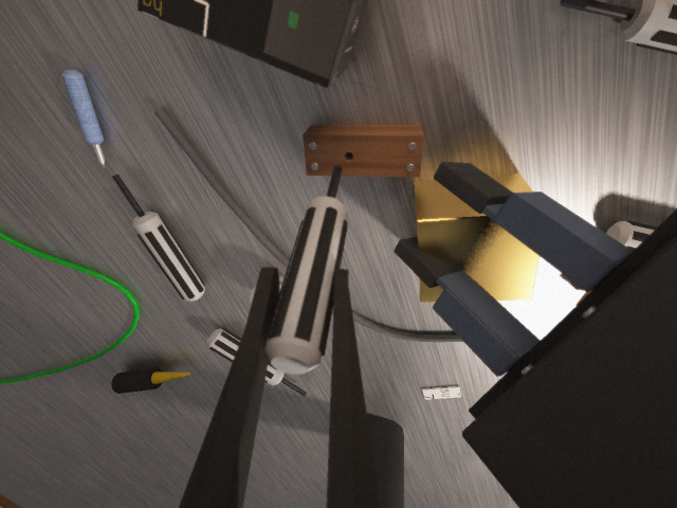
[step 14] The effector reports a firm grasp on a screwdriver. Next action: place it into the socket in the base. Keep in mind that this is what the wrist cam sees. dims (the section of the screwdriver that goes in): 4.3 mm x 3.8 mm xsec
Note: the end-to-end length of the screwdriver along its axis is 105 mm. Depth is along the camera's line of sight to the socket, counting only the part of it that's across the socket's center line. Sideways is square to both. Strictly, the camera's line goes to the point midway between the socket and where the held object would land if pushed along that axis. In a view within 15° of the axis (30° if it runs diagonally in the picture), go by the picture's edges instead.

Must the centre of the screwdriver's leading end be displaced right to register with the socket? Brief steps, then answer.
Tip at (337, 168), socket at (349, 156)
Gap along the axis ≈ 19.8 mm
Pushed straight in, it lands at (343, 155)
Its miss has a component of 5.8 px left
Scale that way ≈ 1.85 px/mm
Offset = 5.8 / 1.85 = 3.1 mm
Answer: yes
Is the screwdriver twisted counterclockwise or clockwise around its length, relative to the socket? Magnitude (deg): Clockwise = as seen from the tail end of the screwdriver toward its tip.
Hard to tell from this view: probably between 31° clockwise and 1° counterclockwise. A closer look or another angle would help.
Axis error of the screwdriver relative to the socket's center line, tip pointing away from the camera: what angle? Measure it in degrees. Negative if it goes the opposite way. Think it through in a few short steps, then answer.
If it were straight, the screwdriver would be seen about 22° from end-on
It's seen about 35° from end-on
Its tail end leans 35 - 22 = 13° away from the camera, so its tip points towards the camera
Answer: -13
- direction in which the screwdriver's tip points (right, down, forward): [0.13, -0.74, 0.66]
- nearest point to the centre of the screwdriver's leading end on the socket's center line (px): (344, 169)
